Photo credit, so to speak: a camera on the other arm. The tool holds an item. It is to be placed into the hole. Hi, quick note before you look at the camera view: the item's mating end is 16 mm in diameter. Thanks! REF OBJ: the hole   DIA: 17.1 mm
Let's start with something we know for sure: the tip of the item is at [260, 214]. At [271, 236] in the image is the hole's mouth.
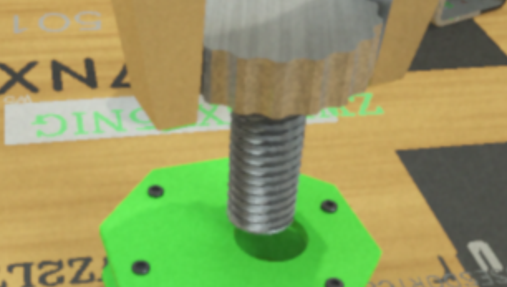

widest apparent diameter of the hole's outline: 76 px
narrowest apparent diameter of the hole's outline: 50 px
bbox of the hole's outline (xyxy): [233, 211, 308, 262]
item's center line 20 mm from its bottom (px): [266, 141]
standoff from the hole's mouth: 2.3 mm
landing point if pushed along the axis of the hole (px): [259, 221]
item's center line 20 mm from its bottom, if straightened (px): [270, 141]

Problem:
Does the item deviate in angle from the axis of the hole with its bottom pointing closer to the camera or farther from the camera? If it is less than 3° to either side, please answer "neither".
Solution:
neither

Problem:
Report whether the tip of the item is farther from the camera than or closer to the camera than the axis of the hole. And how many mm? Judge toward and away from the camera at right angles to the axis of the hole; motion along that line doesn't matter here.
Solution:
4.4 mm farther

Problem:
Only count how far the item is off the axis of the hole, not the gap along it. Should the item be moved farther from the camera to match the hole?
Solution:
No

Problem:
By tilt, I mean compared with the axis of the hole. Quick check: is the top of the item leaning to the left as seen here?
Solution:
Yes.

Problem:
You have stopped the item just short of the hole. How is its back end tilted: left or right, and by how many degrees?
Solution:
Left, 2°
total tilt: 2°
